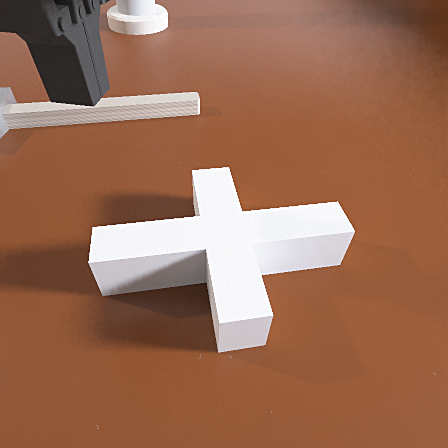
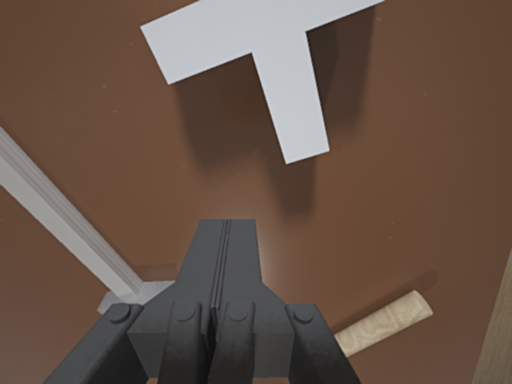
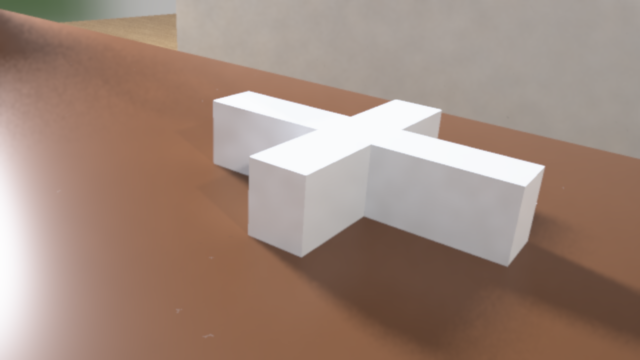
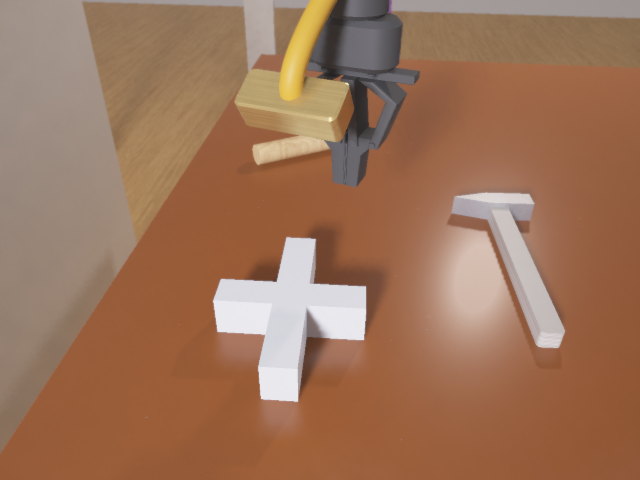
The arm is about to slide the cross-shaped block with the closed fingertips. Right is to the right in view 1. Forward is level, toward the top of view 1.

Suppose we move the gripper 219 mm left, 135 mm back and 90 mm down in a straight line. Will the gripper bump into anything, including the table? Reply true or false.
true
